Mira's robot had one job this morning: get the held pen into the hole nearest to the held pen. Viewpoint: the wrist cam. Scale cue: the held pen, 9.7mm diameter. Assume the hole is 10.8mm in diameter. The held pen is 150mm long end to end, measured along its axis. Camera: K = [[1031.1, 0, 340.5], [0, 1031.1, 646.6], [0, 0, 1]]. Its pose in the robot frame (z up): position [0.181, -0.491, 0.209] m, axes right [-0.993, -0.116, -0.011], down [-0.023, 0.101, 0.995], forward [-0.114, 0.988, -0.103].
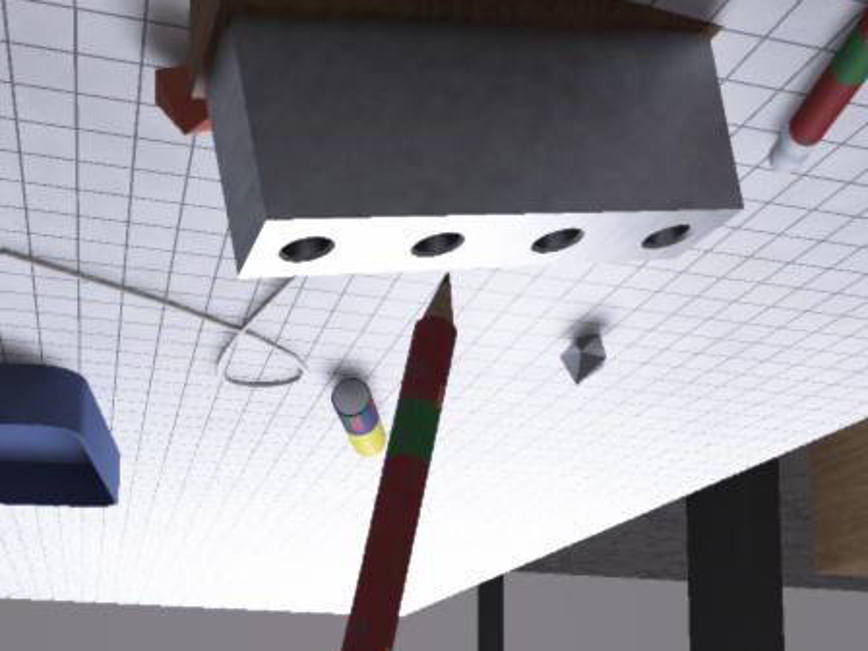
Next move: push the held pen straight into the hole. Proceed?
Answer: No. Tilt the held pen's tail end 18° to the right and 23° away from the viewer, pivoting on its leading end. Move the held pen 1.0 mm to the left and 1.1 mm toward the viewer. Then slide it straight in.

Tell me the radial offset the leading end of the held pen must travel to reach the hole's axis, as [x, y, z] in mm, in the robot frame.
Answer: [1.3, -0.8, 0.3]

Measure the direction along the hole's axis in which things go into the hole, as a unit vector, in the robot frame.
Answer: [0.20, -0.04, -0.98]
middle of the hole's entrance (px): (437,245)
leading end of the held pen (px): (447,274)
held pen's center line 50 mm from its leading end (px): (407,463)
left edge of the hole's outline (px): (413,251)
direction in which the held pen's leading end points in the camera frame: [0.21, -0.91, 0.35]
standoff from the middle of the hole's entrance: 6.5 mm
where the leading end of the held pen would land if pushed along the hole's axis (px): (442,246)
